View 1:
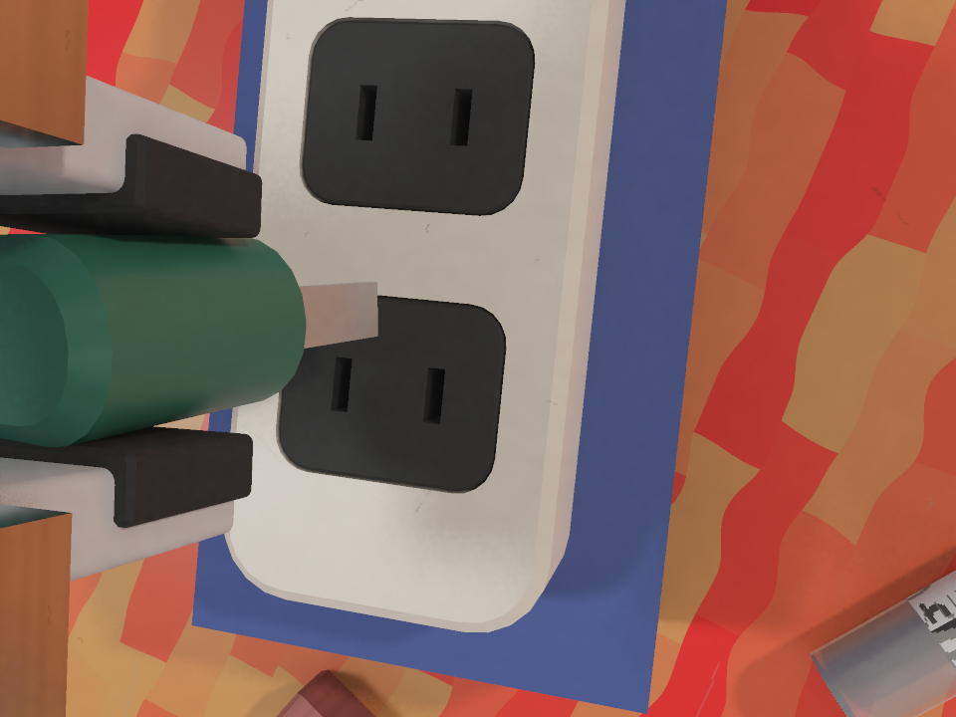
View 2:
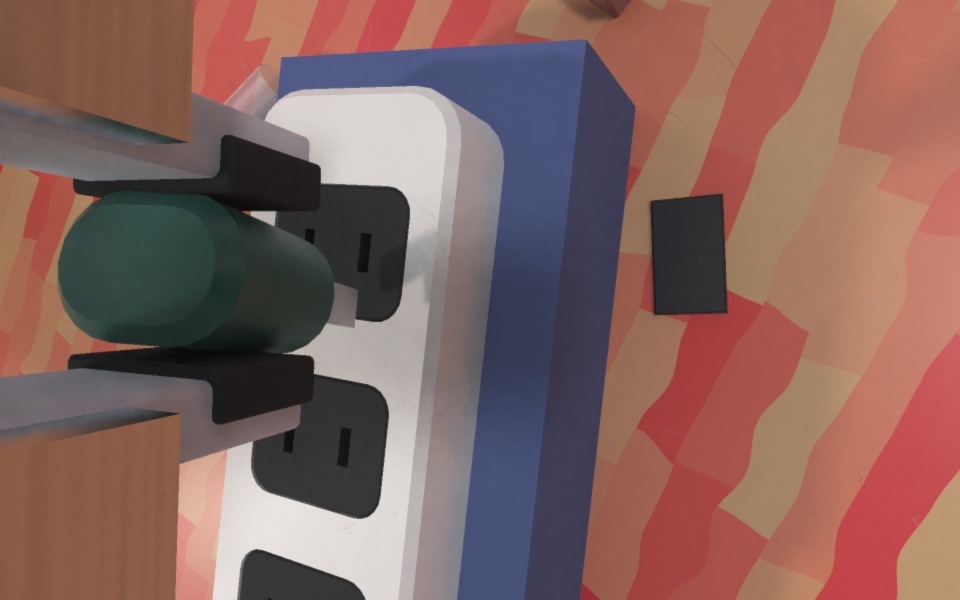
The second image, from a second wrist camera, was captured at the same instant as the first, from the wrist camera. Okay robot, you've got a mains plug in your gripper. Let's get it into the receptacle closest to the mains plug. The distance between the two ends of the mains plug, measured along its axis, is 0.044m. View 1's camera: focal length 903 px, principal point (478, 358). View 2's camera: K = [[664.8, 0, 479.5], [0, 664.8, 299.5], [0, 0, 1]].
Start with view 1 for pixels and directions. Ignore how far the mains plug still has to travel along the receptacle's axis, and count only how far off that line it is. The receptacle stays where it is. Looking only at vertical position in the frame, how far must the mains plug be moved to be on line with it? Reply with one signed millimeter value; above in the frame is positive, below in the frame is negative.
-11 mm
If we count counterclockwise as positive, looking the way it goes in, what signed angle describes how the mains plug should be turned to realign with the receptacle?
-4°
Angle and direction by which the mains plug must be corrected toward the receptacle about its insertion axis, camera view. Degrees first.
4° clockwise
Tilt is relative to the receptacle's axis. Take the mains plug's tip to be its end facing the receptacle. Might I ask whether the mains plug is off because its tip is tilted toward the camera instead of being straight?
Yes
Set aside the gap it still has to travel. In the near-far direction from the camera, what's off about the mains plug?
It's too far from the camera.
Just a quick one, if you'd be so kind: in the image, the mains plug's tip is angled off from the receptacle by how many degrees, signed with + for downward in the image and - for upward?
-4°
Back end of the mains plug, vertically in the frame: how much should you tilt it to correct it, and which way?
4°, up
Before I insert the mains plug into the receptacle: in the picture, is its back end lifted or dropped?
Dropped
